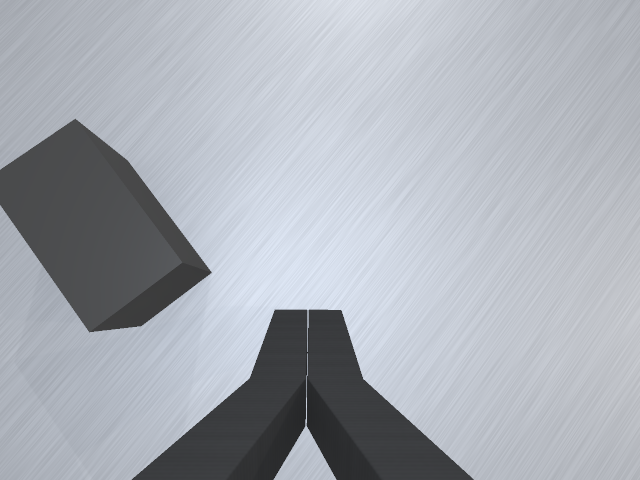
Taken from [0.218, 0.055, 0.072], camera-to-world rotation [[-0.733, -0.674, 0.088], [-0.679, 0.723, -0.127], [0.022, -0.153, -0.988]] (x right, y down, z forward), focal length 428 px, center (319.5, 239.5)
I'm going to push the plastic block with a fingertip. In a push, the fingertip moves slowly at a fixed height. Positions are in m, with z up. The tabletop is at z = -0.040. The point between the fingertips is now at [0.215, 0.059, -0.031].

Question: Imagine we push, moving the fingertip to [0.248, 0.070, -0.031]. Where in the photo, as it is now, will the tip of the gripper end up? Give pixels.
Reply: [176, 267]

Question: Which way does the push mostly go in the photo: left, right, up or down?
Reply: left

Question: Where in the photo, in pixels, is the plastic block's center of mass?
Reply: [111, 232]

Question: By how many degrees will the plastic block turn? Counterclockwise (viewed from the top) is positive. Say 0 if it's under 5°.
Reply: 0
